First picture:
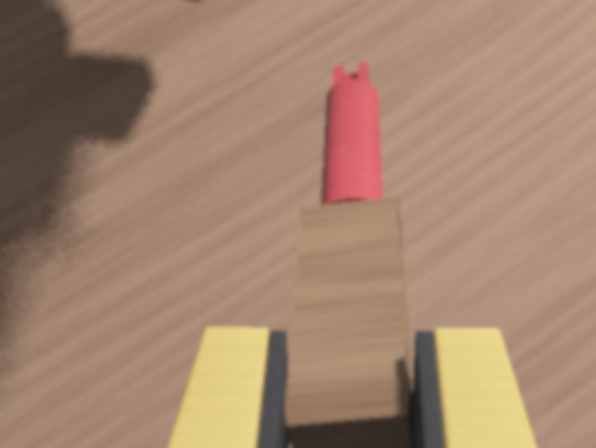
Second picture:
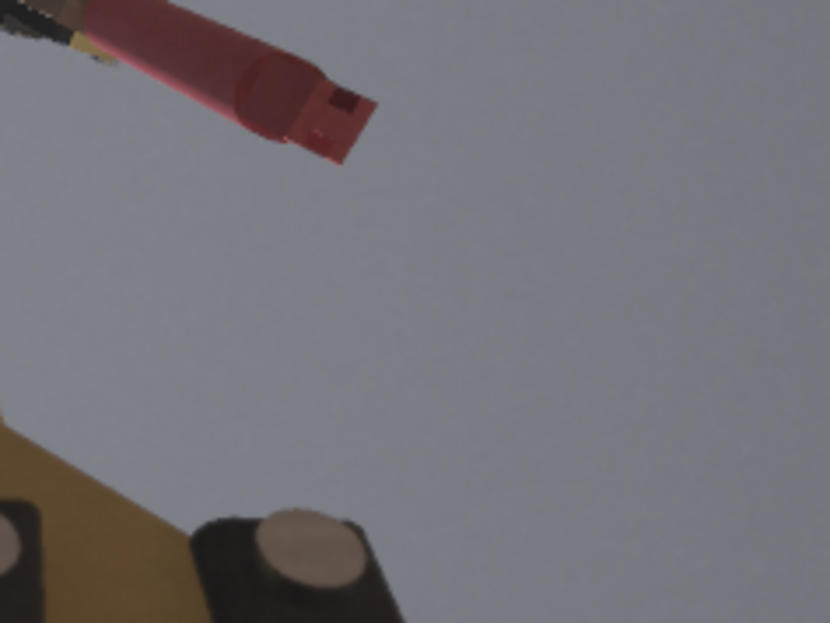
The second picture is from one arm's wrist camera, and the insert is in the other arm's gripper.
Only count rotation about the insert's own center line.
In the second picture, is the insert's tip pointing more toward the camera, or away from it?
Toward
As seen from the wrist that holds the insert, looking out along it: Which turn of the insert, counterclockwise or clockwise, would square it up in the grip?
Clockwise
